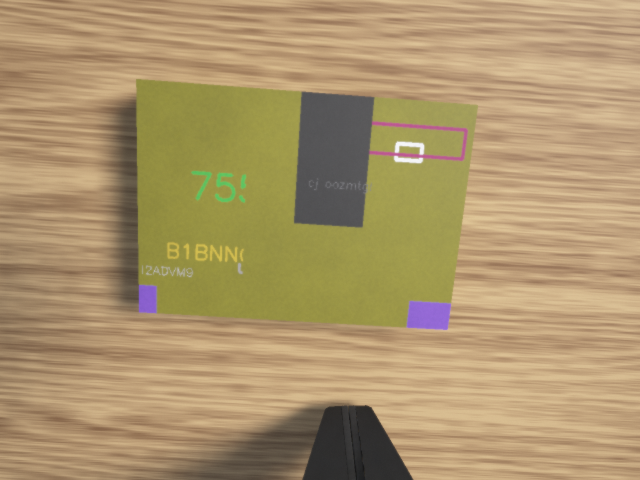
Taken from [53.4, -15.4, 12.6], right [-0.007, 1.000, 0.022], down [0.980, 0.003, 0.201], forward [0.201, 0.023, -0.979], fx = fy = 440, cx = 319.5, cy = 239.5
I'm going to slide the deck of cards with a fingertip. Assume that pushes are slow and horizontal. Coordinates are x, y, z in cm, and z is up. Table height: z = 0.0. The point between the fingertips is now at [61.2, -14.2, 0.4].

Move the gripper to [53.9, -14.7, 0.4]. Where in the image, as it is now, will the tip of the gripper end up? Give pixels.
[335, 170]

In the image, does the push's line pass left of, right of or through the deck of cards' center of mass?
Right of it

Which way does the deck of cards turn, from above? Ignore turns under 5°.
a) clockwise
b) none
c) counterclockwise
c

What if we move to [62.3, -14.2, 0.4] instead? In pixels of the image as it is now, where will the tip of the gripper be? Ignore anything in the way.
[347, 439]

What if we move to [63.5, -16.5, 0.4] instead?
[272, 475]
